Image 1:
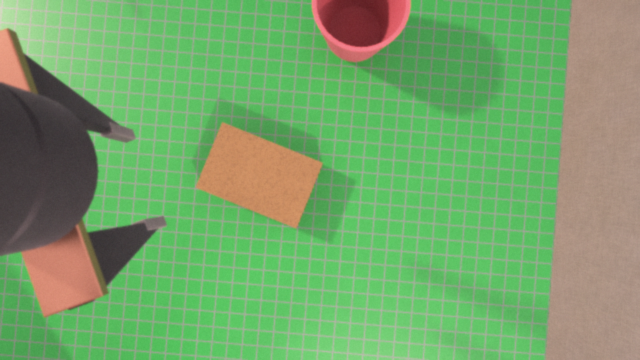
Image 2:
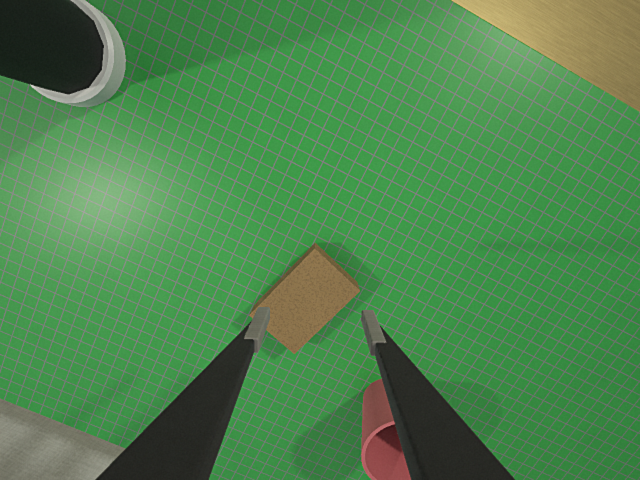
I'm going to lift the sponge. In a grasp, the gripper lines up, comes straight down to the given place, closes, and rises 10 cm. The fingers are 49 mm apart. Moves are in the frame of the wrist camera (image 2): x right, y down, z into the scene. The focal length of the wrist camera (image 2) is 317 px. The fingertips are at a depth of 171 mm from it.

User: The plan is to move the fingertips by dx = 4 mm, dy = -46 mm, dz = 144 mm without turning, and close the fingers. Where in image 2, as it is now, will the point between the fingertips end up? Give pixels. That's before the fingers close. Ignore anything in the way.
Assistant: (321, 234)

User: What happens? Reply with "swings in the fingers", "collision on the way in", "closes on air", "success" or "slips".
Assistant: closes on air

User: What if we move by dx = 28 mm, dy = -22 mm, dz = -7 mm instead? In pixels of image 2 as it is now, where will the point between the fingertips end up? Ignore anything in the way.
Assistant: (368, 274)

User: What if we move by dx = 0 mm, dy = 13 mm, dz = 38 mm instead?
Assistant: (316, 319)

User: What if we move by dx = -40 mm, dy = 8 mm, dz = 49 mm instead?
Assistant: (259, 309)

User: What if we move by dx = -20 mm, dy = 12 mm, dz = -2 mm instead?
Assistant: (278, 338)

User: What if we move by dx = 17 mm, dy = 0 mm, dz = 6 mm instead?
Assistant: (346, 312)

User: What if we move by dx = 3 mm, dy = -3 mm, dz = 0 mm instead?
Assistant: (320, 308)

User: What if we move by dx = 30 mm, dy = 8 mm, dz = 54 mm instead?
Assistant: (359, 307)

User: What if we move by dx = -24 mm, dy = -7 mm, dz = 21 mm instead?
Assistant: (276, 295)
